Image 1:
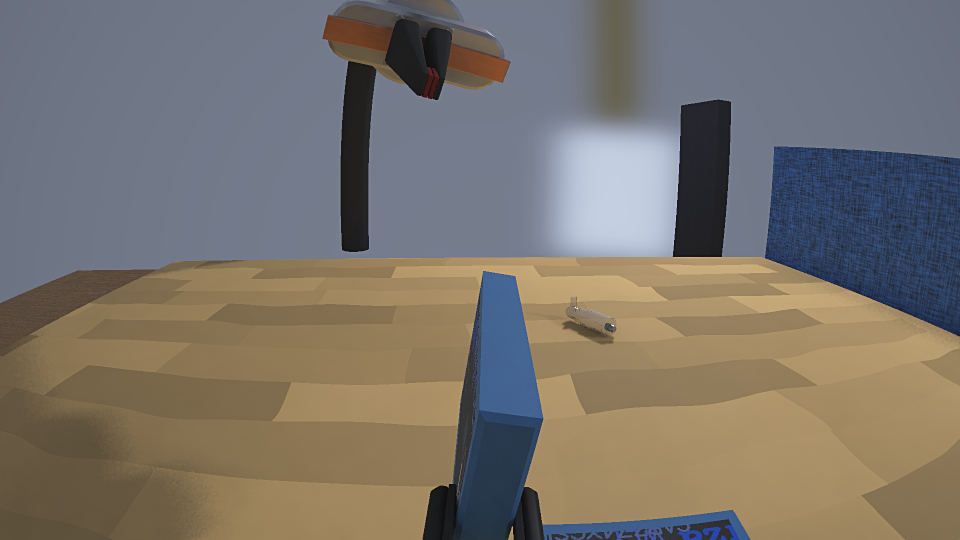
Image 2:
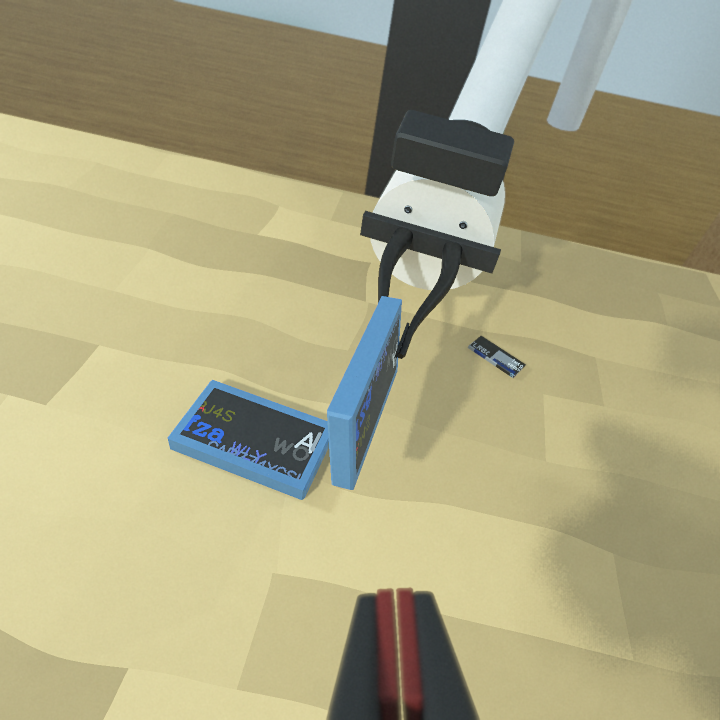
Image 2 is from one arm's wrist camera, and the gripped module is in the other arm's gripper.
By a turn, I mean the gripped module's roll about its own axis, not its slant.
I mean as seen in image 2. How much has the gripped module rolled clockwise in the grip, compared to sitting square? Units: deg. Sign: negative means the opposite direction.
-9
